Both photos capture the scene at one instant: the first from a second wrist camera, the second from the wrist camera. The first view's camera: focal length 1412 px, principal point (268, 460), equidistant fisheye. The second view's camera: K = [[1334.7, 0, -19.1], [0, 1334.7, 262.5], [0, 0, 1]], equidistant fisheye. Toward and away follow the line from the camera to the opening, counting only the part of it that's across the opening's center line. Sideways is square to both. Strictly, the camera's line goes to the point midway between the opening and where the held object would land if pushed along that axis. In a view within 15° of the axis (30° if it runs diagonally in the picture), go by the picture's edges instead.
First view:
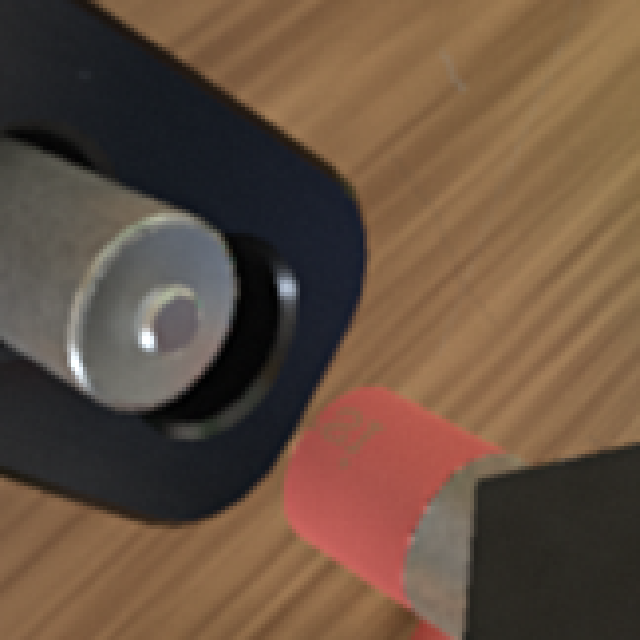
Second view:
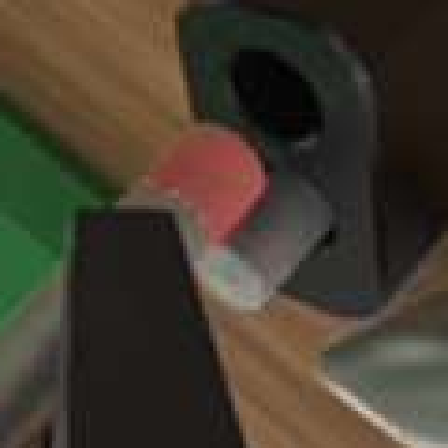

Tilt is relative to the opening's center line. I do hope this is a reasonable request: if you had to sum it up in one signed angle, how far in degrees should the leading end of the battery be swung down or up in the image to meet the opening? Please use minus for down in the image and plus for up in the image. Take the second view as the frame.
-2°

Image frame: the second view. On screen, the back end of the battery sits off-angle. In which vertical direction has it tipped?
Down

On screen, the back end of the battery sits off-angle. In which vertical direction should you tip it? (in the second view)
Up

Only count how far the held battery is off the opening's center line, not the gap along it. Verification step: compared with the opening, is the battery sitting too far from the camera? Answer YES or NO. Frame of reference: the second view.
NO
